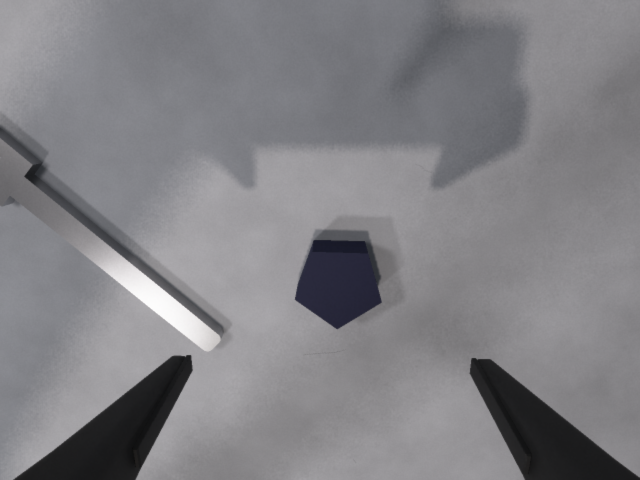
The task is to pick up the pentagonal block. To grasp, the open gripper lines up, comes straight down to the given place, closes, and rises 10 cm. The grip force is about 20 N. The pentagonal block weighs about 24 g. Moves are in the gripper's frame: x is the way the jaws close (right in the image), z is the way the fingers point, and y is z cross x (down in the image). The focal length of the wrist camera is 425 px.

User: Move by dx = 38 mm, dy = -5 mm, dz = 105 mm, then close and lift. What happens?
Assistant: A finger hits the pentagonal block on the way in.
